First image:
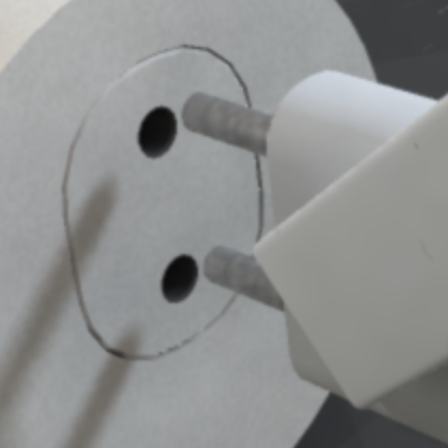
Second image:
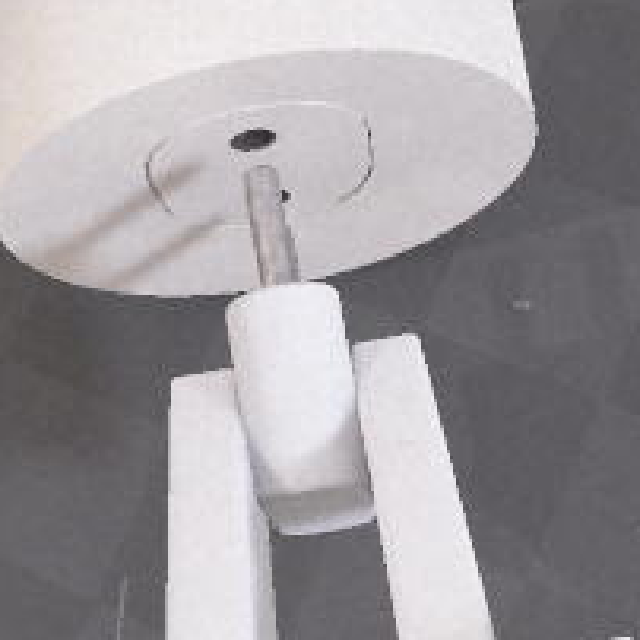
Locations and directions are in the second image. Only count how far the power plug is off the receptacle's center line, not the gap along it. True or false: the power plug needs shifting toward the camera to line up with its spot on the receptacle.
False
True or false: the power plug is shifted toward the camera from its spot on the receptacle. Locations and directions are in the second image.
True
